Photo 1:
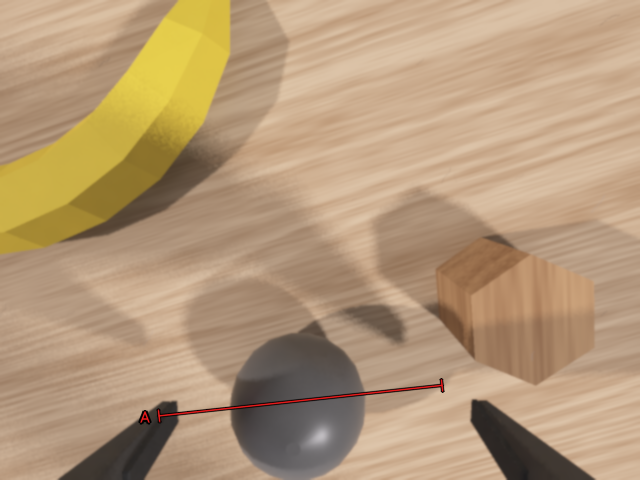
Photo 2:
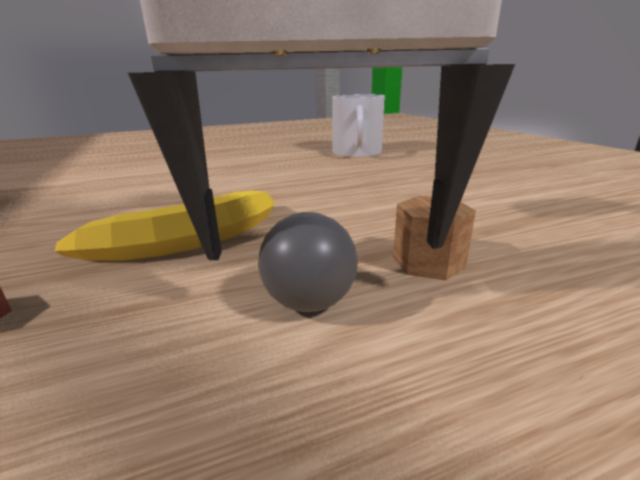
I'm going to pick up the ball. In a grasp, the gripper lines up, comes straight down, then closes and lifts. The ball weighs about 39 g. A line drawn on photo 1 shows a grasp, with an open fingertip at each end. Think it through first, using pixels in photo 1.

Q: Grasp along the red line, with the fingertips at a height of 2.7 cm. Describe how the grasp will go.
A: Open fingertips: (159, 415) and (442, 385)
Way in: clear.
The fingers overlap it by 2.3 cm from their tips.
Width at the pads: 4.9 cm
Once gripped, the pads press on it about 10° from head-on.
Weight: about 39 g
Center of mass: (298, 401), 0.2 cm horizontally from the middle of where it's gripped
The pads can hold that.
Answer: It's held firmly, and lifts cleanly.
